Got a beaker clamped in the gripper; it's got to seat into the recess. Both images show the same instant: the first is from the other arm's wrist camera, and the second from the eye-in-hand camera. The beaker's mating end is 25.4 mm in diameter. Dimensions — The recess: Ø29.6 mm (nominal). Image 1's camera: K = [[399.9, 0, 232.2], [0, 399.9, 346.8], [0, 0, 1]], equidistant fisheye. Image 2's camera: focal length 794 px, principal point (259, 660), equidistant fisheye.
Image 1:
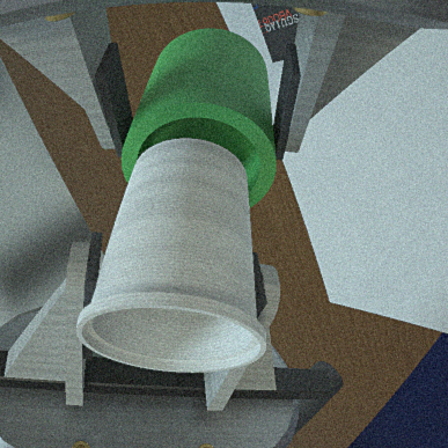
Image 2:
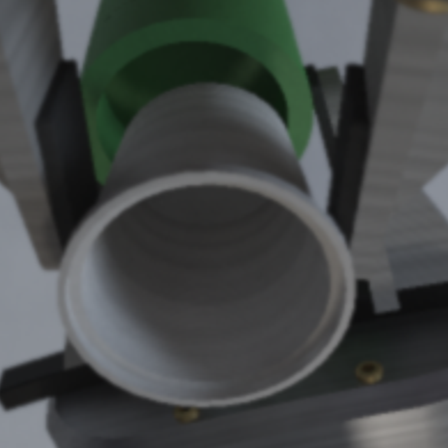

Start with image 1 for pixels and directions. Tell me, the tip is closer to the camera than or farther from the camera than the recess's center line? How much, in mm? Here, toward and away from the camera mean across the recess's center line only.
closer, 2.5 mm

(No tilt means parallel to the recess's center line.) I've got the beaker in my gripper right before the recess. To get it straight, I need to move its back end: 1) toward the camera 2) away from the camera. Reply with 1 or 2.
1
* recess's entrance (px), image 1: (198, 168)
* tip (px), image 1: (189, 180)
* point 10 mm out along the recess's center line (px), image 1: (194, 196)
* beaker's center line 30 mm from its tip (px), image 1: (175, 300)
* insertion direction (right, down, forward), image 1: [0.02, -0.90, 0.43]
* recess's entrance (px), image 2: (192, 122)
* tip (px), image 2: (205, 158)
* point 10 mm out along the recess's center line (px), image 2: (192, 153)
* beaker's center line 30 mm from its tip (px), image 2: (205, 260)
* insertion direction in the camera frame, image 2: [-0.06, -0.92, 0.38]
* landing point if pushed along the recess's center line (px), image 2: (205, 134)
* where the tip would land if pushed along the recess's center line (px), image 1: (192, 159)
